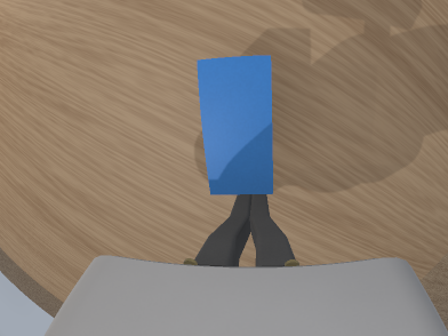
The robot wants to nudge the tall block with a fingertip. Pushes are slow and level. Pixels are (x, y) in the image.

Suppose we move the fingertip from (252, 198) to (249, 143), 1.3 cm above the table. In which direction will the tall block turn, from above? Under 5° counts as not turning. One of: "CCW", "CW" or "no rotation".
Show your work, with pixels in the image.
In the image, it goes mostly up.
The center of mass is at (245, 113). Projected to the push's height, it's at (248, 107).
The push's line passes through the center of mass.
Pushing up, through the center of mass, slides it with almost no turn.
Answer: no rotation
